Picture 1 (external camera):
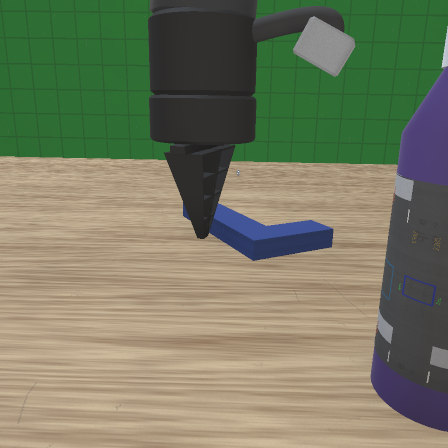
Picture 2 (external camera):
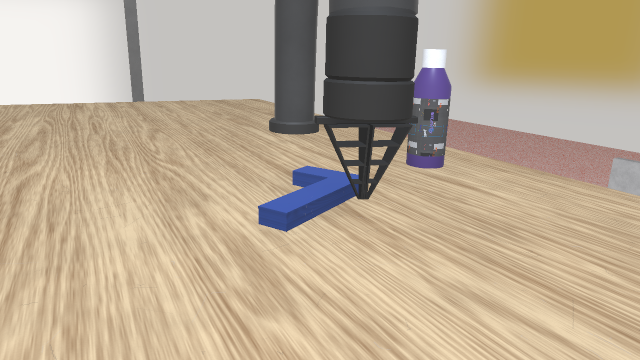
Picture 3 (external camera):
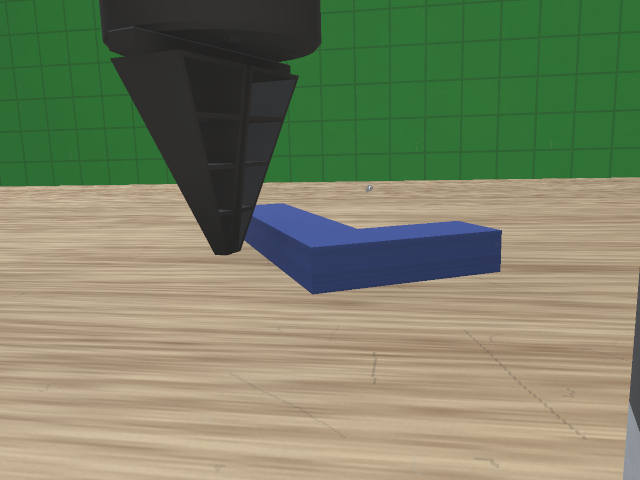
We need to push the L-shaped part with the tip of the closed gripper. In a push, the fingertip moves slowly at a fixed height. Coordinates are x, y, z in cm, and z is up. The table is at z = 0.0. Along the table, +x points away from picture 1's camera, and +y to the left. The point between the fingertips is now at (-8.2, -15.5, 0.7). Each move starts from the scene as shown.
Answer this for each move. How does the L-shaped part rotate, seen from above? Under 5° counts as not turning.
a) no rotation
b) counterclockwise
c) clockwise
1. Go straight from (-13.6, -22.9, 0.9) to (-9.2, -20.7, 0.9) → a
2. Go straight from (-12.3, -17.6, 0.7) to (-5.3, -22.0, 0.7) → b
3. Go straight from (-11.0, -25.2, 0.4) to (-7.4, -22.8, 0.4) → b
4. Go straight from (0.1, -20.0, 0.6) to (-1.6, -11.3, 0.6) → b
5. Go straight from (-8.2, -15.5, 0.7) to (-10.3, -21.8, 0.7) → b
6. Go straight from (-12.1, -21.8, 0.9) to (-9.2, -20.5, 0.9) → a
